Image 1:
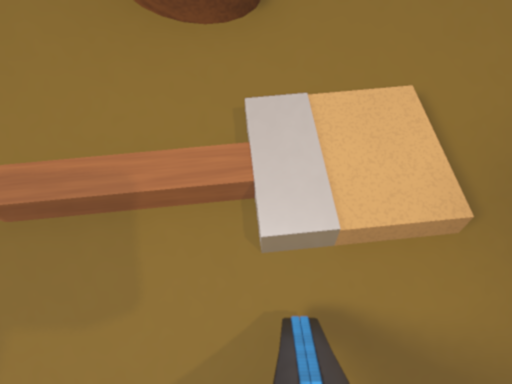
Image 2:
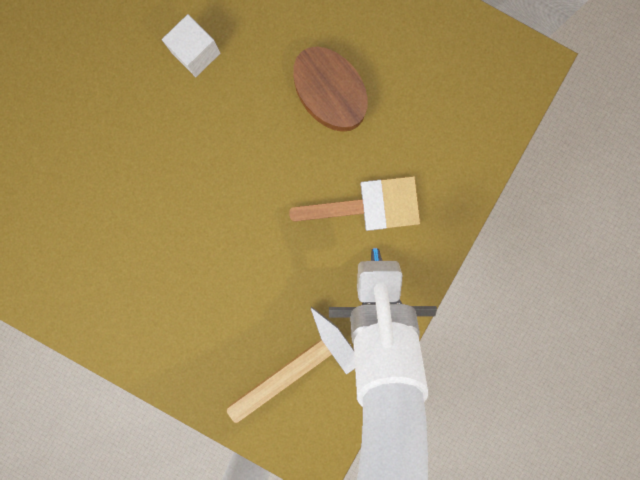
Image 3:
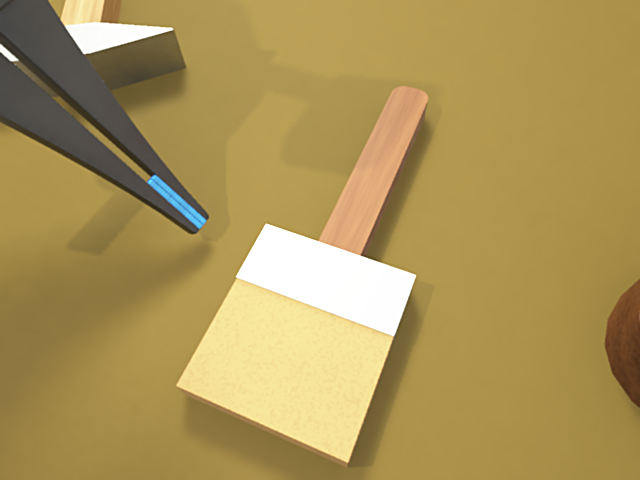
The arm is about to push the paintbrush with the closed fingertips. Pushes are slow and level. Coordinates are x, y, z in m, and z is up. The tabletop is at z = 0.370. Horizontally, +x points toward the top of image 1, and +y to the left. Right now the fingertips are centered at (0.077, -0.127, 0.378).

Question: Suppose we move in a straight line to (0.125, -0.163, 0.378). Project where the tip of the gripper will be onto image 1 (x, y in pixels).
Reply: (391, 187)

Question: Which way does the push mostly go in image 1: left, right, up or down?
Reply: up

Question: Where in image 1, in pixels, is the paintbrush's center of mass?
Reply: (270, 168)

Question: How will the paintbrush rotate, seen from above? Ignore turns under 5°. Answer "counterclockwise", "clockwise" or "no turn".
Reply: counterclockwise

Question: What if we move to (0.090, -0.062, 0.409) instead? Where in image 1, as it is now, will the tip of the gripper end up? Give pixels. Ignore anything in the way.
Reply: (43, 242)

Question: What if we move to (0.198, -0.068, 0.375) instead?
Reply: (158, 66)

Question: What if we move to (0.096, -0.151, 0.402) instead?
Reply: (391, 230)

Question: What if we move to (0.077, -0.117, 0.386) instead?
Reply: (263, 318)
